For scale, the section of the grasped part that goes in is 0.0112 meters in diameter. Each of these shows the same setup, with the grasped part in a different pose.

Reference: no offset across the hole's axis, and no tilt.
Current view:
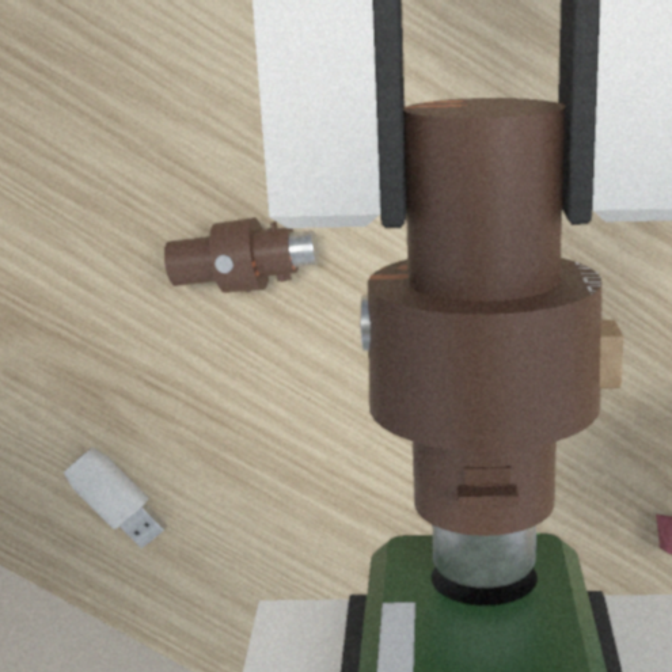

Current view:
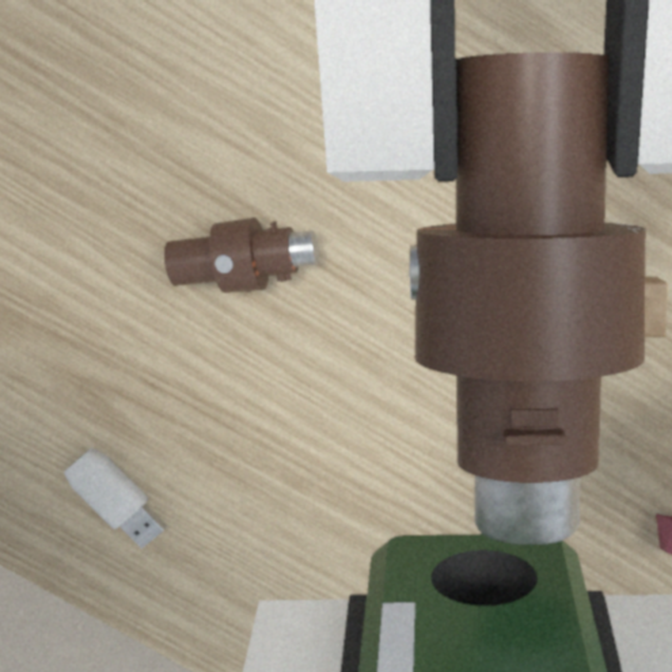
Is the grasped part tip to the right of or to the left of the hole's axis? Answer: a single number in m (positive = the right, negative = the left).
0.0046
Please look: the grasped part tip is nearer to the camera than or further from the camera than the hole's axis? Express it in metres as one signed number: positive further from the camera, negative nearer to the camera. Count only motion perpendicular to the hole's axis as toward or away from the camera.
0.0004
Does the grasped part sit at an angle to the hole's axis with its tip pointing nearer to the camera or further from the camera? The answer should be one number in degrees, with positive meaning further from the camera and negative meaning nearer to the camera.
-9
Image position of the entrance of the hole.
(484, 576)
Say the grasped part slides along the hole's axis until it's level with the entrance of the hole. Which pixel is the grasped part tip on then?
(525, 575)

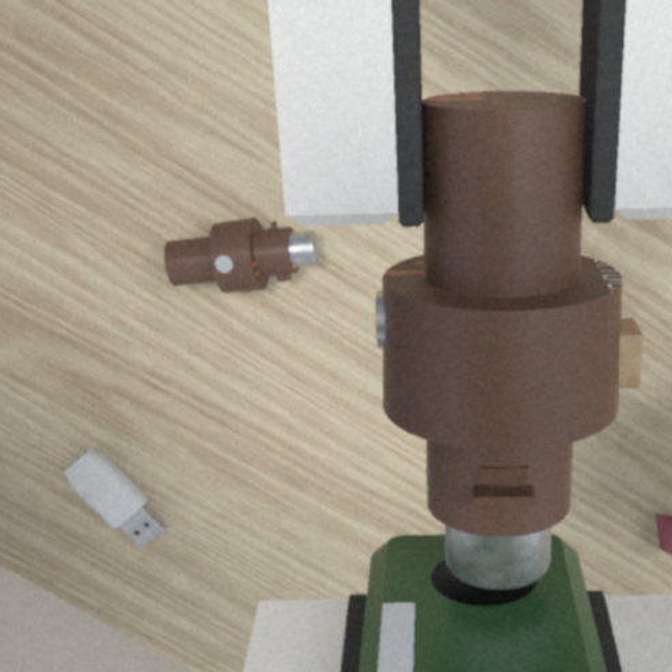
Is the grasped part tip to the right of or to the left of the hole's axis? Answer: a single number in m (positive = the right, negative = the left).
0.0015
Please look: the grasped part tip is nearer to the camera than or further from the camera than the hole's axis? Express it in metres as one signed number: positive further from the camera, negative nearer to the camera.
-0.0017
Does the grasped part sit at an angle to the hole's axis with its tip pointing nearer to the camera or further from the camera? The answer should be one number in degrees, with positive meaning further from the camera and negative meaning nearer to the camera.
0
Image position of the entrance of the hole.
(484, 576)
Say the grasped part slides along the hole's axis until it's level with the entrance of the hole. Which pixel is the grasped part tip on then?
(497, 585)

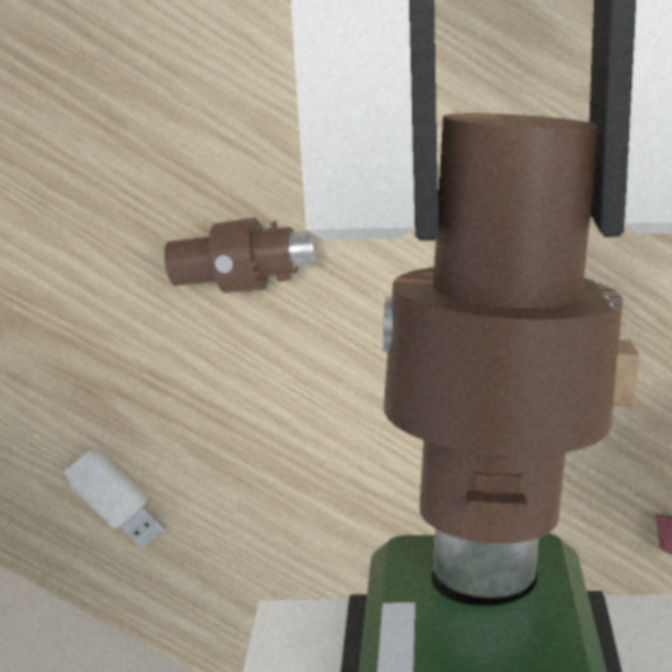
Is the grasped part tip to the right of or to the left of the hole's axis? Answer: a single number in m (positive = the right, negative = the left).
0.0000
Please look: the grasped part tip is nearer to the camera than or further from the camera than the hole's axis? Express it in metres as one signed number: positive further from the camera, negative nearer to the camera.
-0.0002
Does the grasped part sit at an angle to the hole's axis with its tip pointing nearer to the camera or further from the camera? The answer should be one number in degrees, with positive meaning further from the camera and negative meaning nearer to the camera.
-3
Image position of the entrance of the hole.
(484, 576)
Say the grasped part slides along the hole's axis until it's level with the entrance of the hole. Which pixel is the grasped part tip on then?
(483, 577)

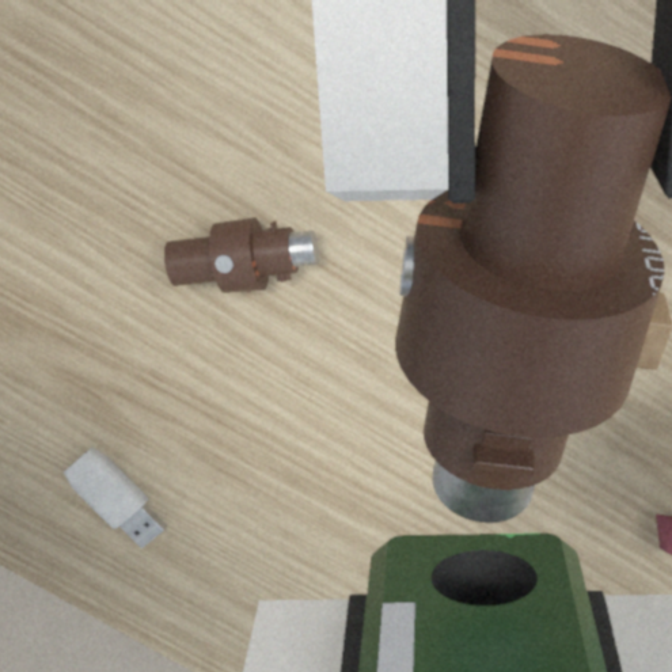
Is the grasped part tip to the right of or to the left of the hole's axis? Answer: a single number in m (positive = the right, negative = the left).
-0.0003
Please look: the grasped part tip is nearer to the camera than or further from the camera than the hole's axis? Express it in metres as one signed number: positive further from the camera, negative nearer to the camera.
0.0039
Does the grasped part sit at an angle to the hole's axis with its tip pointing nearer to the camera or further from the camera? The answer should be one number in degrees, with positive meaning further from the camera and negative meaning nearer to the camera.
18
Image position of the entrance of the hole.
(484, 576)
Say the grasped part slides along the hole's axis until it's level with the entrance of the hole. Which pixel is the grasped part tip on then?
(481, 558)

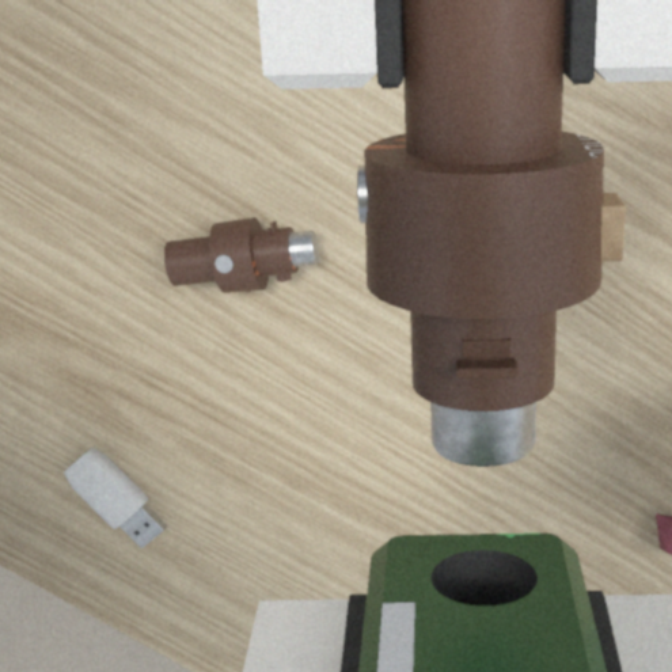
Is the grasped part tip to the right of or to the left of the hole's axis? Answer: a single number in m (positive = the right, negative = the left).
-0.0001
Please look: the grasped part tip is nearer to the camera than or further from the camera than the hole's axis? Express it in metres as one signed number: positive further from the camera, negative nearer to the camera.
0.0040
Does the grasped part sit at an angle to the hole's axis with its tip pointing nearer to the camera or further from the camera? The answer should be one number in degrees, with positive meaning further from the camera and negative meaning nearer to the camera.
2
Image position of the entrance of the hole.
(484, 576)
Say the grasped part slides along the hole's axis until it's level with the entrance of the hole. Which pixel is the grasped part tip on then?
(483, 558)

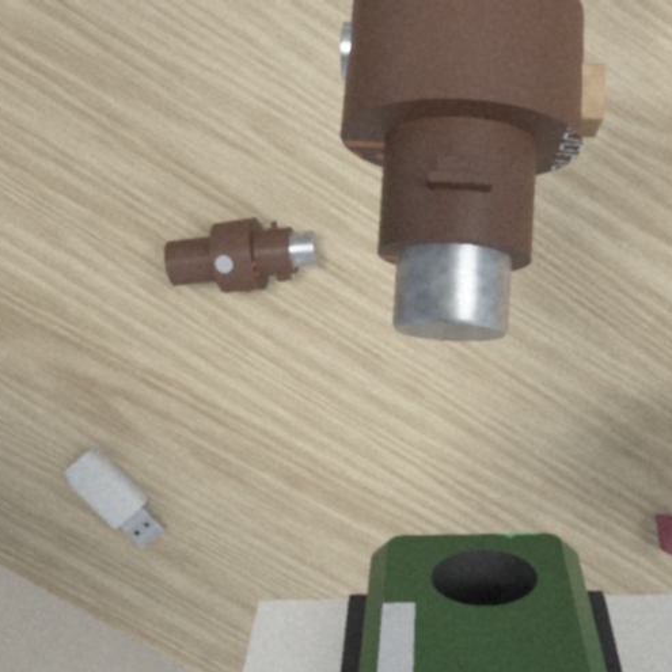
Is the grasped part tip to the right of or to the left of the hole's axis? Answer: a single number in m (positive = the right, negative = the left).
-0.0033
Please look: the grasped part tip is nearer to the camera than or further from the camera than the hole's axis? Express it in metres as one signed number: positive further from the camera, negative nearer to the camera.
-0.0037
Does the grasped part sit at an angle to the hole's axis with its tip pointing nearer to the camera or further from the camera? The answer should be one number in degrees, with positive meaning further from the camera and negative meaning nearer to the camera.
-28
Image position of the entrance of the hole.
(484, 576)
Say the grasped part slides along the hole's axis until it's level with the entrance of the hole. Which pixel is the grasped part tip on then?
(453, 595)

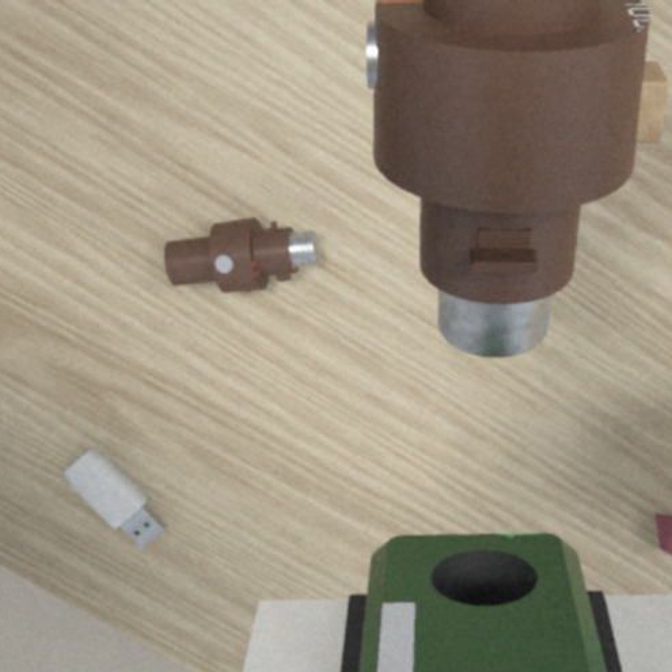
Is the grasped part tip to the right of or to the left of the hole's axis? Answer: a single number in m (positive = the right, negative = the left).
0.0009
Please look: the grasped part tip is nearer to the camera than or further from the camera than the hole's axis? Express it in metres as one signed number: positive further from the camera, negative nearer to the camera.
0.0016
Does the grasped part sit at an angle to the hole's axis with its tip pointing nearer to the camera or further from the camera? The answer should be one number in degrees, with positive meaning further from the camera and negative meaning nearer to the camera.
14
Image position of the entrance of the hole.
(484, 576)
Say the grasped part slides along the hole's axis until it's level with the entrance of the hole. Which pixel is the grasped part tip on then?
(492, 569)
